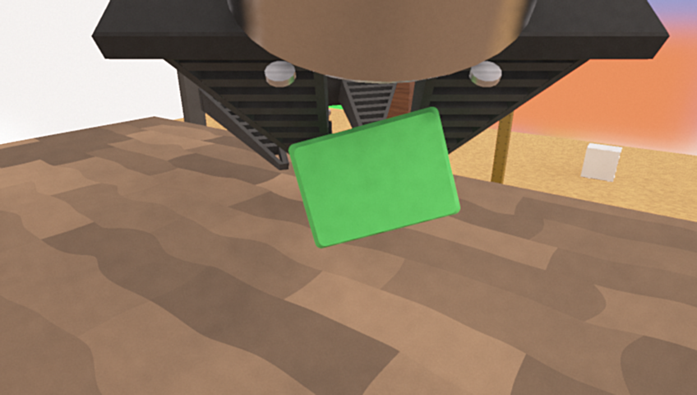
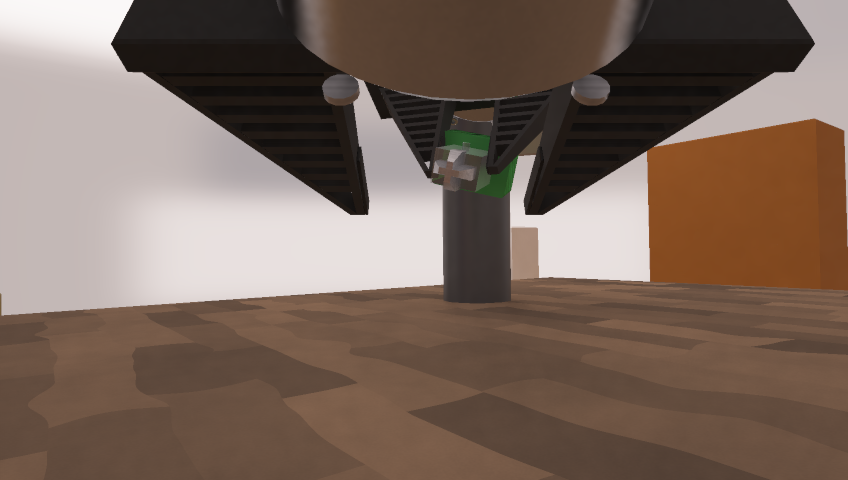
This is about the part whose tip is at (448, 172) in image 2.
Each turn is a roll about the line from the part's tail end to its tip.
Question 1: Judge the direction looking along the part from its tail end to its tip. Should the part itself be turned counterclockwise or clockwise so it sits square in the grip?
clockwise

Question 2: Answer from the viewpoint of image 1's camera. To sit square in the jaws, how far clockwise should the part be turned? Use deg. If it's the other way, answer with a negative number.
15
